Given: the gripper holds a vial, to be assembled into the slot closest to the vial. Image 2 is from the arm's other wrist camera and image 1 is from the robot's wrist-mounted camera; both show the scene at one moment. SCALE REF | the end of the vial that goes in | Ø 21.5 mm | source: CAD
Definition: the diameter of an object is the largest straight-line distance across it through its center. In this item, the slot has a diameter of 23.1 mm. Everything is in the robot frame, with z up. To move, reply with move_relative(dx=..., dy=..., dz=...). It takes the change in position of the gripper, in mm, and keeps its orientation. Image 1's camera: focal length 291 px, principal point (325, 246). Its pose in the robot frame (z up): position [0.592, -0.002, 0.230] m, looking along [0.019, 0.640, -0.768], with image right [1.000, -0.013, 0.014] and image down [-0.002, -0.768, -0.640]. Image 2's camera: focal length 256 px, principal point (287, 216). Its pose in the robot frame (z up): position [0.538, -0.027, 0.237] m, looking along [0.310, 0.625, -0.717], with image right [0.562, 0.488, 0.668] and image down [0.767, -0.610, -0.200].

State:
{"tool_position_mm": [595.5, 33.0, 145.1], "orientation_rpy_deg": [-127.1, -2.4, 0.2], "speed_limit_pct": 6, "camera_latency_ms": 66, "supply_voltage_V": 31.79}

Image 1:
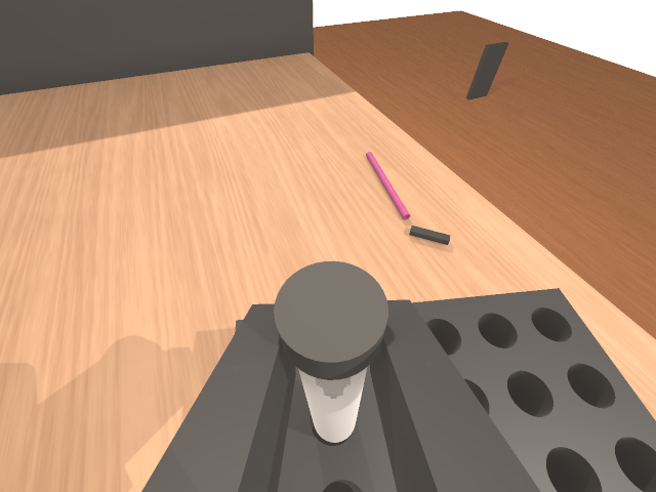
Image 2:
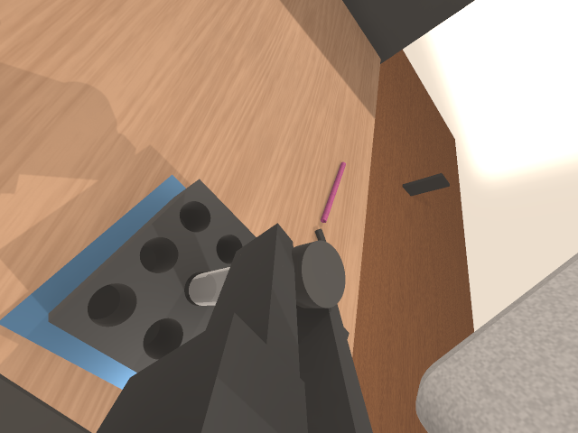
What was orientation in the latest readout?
[-127.1, -2.4, 0.2]
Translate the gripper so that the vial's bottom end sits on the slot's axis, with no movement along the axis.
move_relative(dx=-0.9, dy=0.0, dz=0.0)
